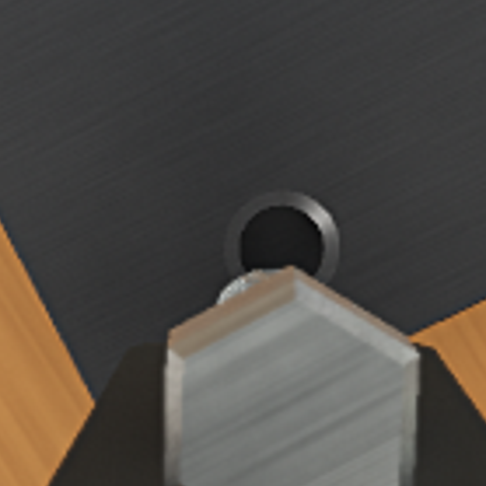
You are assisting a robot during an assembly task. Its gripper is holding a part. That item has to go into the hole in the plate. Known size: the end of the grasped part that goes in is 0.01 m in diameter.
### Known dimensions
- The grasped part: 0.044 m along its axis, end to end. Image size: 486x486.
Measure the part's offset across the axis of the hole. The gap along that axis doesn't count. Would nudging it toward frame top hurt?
Yes

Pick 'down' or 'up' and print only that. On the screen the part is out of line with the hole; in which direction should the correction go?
down

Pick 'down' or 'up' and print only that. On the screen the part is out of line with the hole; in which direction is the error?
up

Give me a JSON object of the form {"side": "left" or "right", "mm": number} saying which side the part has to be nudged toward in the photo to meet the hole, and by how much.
{"side": "right", "mm": 4.2}
